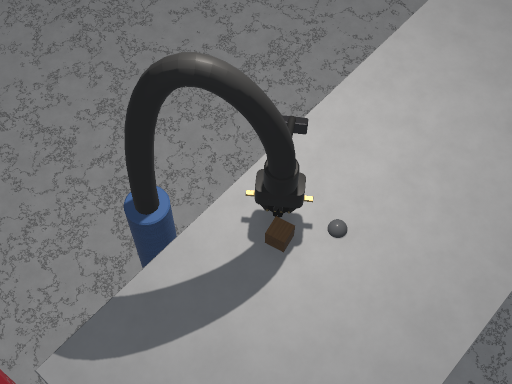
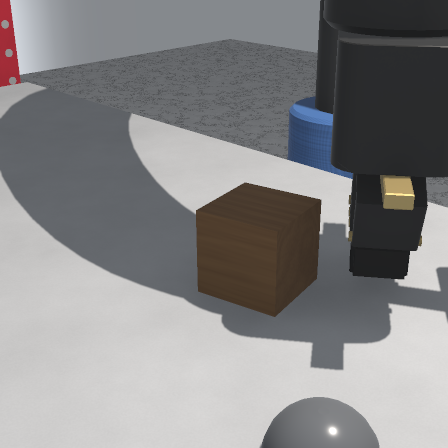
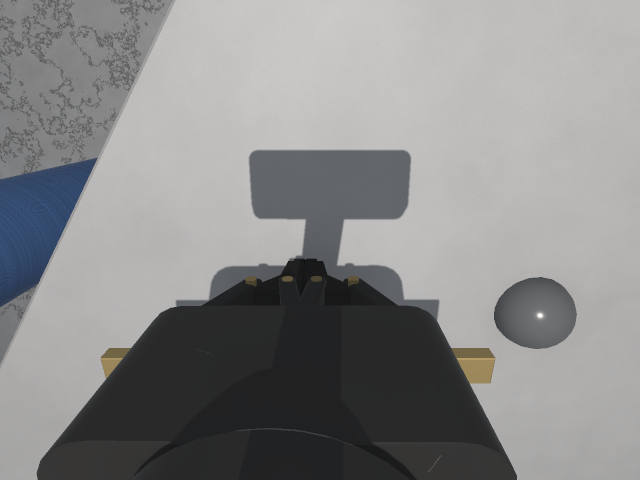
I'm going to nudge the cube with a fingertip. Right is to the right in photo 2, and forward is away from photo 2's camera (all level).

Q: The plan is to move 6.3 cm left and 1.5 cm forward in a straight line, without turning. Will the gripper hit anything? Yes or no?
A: Yes
